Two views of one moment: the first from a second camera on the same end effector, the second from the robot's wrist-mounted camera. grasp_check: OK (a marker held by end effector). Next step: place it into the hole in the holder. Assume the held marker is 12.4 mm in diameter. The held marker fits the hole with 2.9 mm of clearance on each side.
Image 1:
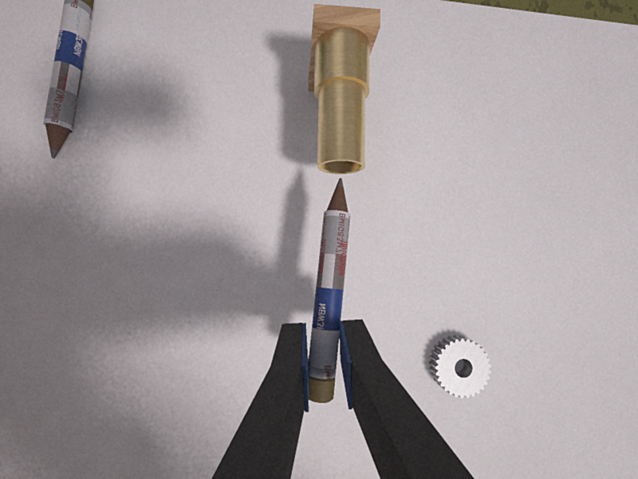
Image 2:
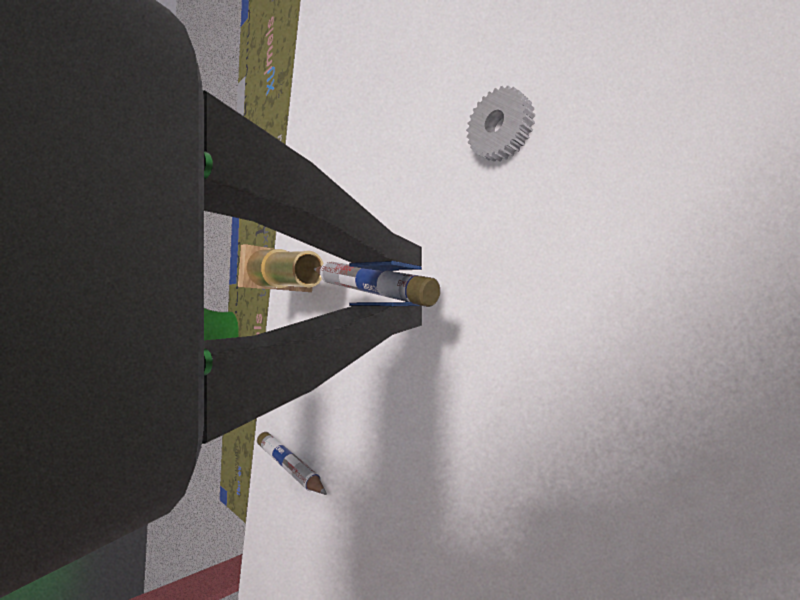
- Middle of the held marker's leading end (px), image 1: (340, 178)
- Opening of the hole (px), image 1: (341, 167)
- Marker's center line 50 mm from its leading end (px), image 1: (330, 286)
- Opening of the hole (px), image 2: (309, 269)
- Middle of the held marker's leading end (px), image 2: (315, 269)
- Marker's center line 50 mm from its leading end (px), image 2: (364, 279)
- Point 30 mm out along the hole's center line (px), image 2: (338, 269)
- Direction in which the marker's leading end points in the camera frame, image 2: [-0.65, -0.16, 0.74]
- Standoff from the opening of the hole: 4.8 mm
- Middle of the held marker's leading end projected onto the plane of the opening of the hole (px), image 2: (311, 269)
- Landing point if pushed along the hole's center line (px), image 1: (340, 168)
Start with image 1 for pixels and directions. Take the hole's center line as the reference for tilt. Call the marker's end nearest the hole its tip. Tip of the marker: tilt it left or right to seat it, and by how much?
Left by 5°
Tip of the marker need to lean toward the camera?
Yes
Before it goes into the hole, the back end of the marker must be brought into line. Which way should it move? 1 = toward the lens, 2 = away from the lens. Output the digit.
2
